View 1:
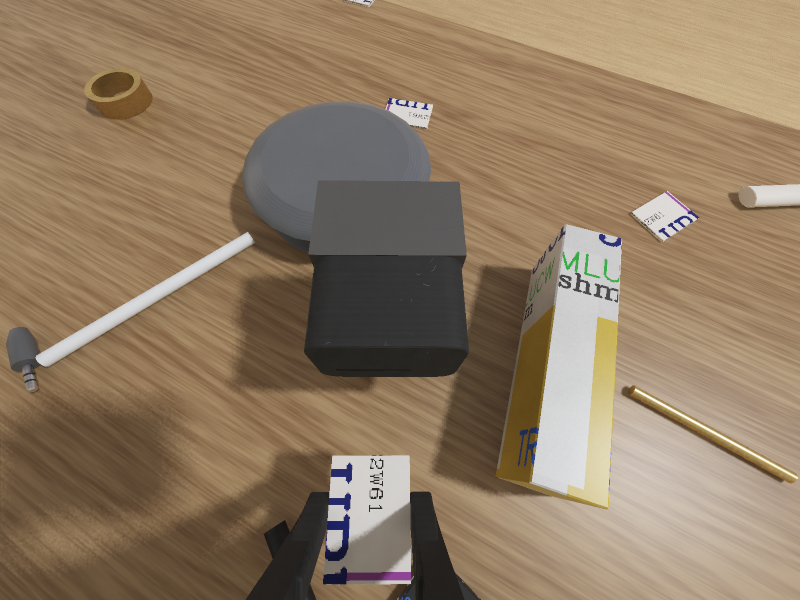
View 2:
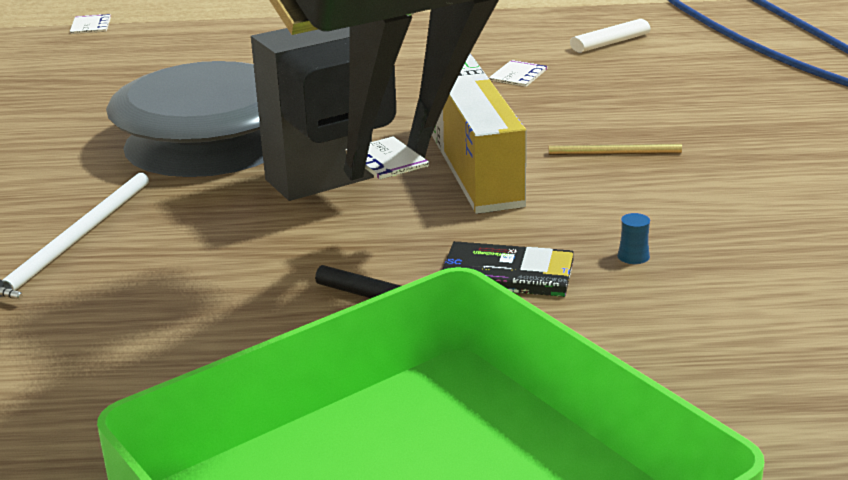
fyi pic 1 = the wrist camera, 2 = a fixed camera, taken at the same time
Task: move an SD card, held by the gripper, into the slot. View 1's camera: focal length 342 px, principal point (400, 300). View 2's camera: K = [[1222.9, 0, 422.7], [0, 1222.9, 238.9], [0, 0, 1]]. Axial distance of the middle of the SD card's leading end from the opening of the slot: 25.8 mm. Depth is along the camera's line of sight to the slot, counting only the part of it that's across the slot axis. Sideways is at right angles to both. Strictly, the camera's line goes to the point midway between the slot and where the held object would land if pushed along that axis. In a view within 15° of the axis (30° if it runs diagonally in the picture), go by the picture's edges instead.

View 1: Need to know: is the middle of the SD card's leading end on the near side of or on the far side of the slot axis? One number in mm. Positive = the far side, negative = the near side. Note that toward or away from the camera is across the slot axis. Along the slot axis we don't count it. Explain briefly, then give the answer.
View 1: leading end at (371, 455), slot at (373, 370)
View 2: leading end at (369, 144), slot at (342, 117)
Let g be the gap along the axis, d the offset away from view 1's camera, and s the offset to the right in view 1
s ≈ 0.3 mm
In view 1 it looks 26.0 mm out along the axis: 0.97 g + 0.23 d = 26.0
In view 2 it looks 2.7 mm across the axis (down is positive): 0.75 d - 0.66 s = 2.7
Solving: g = 25.9 mm, d = 3.9 mm
So: 3.9

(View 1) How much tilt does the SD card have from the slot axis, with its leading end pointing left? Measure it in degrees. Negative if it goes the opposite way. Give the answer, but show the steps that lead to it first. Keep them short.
Leading end at (371, 455)
30 mm back along its center line: (367, 574)
If it were straight, that would be at (367, 574)
The difference has a component of 0.0 px right
At about 3.63 px/mm, that's 0.0 / 3.63 = 0.0 mm
Its back end leans asin(0.0 / 30) = 0° that way
So: 0

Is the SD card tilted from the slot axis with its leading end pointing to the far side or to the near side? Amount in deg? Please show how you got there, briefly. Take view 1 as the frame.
If it were straight, the SD card would be seen about 90° from end-on
It's seen about 90° from end-on
Its back end leans 90 - 90 = 0°
So: 0°
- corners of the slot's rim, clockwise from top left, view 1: (335, 369), (410, 369), (409, 371), (336, 371)
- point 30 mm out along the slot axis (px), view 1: (369, 470)
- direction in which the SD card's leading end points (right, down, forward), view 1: [0.00, -0.91, 0.42]
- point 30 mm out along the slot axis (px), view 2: (373, 140)
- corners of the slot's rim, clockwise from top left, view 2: (318, 120), (366, 108), (366, 114), (318, 126)
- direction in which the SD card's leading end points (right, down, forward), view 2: [-0.50, -0.41, 0.76]
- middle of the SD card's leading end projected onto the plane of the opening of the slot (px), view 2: (343, 125)
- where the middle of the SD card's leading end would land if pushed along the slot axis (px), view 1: (373, 373)
